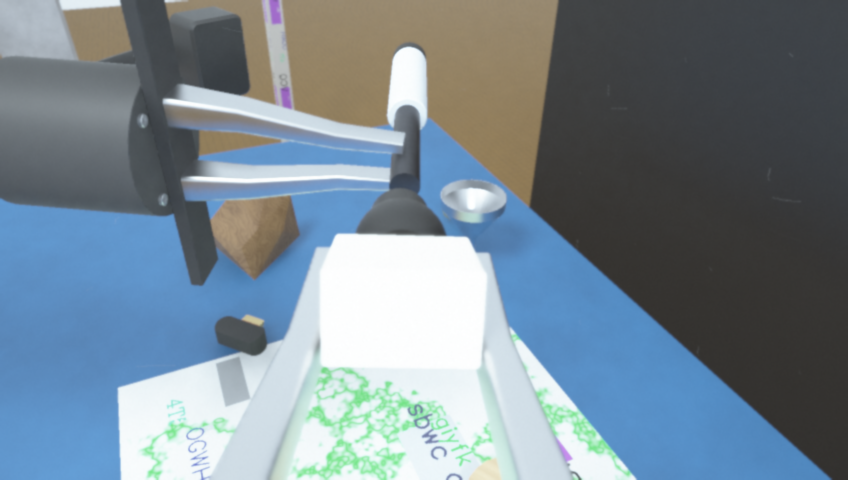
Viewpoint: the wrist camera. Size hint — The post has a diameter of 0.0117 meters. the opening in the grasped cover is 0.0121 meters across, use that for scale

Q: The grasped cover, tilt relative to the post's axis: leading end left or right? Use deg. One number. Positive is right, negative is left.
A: -1

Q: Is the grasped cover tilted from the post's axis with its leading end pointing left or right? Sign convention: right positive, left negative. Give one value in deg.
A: -1

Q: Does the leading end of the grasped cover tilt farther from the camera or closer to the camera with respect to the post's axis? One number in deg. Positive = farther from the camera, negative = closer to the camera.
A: 23

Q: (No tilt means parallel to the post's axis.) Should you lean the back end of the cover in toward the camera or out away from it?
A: away

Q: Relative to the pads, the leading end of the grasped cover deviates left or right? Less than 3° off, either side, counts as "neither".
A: neither

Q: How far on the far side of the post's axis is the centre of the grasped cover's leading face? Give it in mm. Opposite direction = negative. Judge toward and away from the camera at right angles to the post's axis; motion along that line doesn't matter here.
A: 1.1

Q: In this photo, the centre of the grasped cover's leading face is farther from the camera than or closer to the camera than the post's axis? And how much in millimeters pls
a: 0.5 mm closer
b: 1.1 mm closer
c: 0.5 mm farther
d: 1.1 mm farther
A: d

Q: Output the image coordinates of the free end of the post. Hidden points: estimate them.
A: [404, 186]

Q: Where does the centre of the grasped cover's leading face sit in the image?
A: [399, 217]

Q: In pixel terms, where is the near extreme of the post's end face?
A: [405, 173]

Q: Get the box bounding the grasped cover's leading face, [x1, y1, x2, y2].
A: [370, 188, 429, 246]

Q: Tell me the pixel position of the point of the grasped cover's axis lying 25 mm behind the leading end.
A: [400, 235]

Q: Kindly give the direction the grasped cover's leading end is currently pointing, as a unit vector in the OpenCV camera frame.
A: [-0.05, -0.24, 0.97]

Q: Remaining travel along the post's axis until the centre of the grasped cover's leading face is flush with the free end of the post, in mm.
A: 18.6 mm

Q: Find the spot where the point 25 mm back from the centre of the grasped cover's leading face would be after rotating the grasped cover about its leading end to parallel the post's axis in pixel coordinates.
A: [397, 263]

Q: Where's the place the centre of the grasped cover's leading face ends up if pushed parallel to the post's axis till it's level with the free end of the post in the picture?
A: [401, 189]
